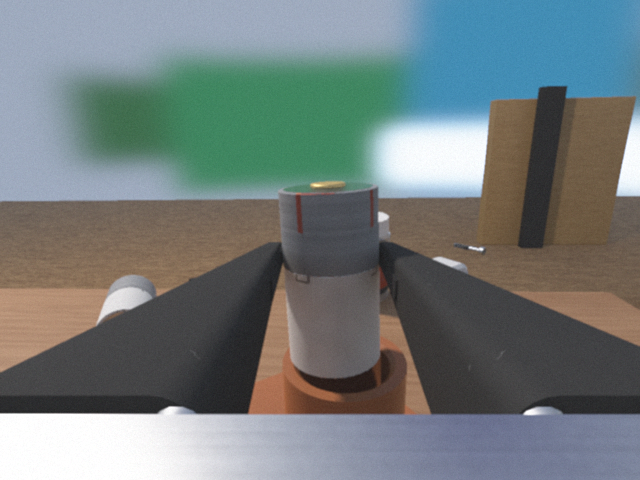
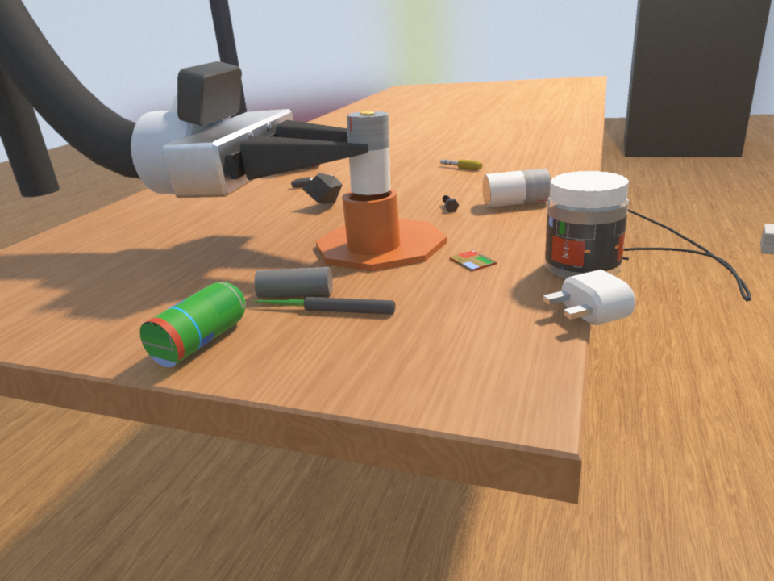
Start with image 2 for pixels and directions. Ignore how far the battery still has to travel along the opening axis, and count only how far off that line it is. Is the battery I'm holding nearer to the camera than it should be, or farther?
It's farther than it should be.
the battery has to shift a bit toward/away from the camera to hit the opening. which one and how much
toward, 3.1 mm
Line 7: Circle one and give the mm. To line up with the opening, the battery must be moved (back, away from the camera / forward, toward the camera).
Forward, toward the camera, 3.1 mm
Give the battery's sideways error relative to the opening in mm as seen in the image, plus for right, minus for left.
+1.4 mm
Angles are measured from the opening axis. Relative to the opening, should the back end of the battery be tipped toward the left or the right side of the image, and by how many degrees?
Toward the left side, 3 degrees
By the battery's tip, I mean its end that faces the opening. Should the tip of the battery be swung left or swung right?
It should be swung right.
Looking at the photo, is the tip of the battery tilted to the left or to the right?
To the left.
